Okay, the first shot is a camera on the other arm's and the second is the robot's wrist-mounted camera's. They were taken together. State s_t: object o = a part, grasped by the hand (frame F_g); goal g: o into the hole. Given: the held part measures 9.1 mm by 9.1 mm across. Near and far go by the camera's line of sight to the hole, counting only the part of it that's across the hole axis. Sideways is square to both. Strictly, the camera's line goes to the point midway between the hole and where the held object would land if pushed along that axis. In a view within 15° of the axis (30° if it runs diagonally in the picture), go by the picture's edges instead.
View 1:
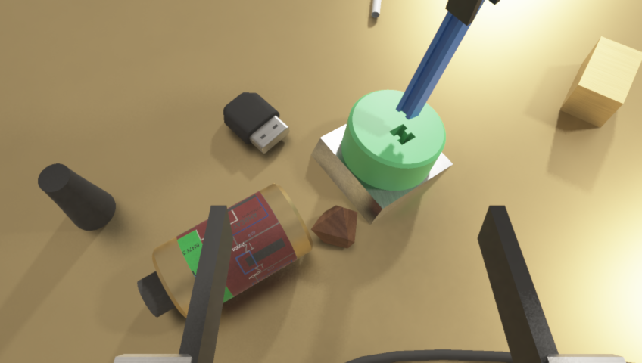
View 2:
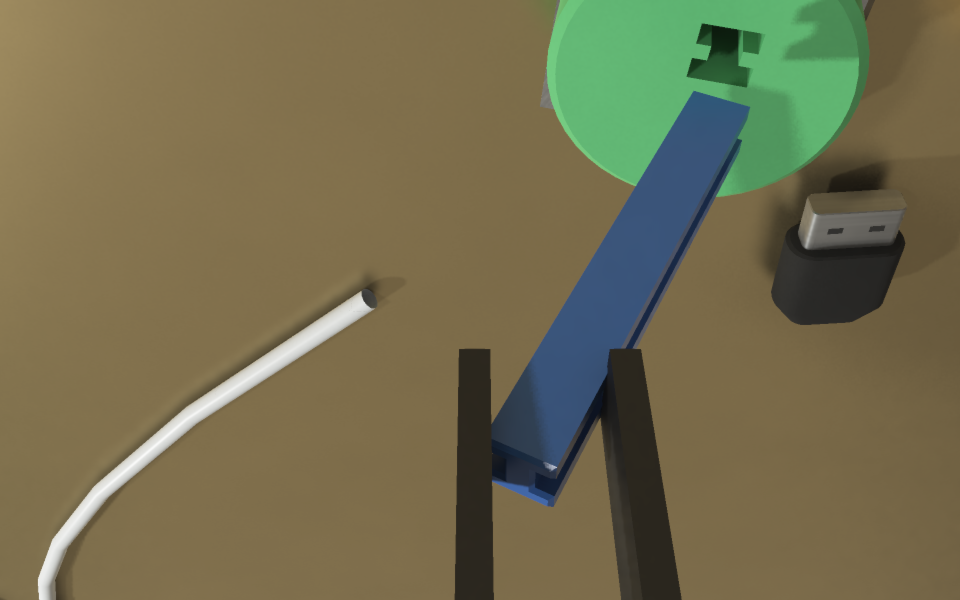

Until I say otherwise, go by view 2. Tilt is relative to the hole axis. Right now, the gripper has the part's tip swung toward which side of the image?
Right
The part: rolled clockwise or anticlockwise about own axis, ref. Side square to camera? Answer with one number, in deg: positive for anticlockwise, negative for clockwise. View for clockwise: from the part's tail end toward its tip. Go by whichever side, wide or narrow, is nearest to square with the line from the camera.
14
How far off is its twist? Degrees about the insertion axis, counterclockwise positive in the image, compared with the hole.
+5
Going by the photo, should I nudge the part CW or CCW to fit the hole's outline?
Nudge it 5° CW.
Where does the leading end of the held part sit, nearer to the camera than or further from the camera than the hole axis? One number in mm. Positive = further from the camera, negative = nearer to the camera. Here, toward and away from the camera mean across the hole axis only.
3
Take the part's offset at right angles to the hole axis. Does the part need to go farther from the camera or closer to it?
Closer to the camera, by 3 mm.
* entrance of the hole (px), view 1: (402, 134)
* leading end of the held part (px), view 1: (406, 113)
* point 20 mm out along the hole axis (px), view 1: (414, 109)
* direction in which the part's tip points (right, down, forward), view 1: [-0.32, 0.69, 0.65]
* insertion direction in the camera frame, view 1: [-0.14, 0.53, 0.83]
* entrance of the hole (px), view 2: (724, 56)
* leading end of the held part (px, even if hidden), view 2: (717, 119)
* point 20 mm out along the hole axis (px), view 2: (723, 128)
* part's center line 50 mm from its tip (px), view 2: (592, 341)
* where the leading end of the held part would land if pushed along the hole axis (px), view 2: (718, 71)
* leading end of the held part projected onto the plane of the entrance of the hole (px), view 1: (399, 130)
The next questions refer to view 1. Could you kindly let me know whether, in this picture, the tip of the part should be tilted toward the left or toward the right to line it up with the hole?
The tip should be tilted toward the right.
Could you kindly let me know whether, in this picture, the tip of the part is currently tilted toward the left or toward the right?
The tip is tilted toward the left.
